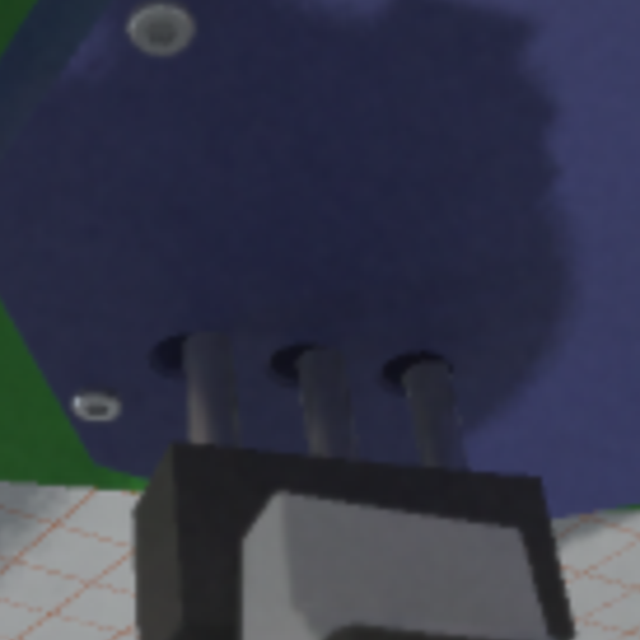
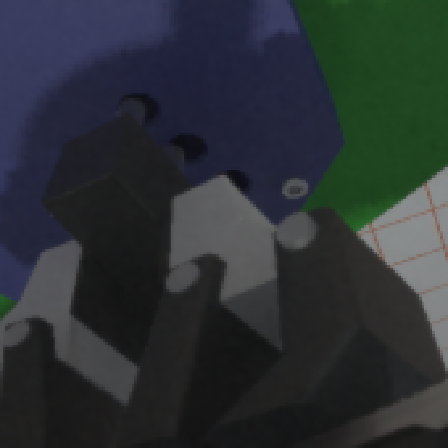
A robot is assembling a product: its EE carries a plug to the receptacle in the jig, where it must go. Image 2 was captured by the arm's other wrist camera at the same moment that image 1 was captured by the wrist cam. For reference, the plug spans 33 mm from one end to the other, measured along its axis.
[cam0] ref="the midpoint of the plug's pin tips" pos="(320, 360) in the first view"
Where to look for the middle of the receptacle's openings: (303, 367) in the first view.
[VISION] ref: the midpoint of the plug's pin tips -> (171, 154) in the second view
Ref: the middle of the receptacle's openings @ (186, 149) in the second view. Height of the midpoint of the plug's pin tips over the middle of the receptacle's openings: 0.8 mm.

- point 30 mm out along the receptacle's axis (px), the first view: (324, 633)
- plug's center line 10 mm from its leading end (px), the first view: (332, 444)
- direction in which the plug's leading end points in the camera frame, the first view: [-0.07, -0.73, 0.68]
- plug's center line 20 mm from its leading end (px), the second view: (162, 219)
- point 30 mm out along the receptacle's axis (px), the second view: (178, 258)
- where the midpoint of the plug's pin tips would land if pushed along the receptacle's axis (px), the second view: (171, 152)
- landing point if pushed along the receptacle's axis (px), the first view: (320, 354)
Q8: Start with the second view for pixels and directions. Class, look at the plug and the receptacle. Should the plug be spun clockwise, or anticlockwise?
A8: anticlockwise
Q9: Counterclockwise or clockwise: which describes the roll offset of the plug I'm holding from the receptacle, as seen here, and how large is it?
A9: Clockwise, 9°.
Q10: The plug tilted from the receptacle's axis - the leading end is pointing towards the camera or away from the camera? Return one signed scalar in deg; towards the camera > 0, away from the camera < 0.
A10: -2
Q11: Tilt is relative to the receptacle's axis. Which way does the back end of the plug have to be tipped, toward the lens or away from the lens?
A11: Away from the lens
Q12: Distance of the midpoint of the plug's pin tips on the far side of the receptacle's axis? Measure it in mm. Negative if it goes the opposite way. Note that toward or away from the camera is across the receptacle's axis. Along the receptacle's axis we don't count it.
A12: +1
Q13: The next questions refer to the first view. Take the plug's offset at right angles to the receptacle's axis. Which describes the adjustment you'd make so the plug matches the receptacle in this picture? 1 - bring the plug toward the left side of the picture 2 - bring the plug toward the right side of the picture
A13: 1
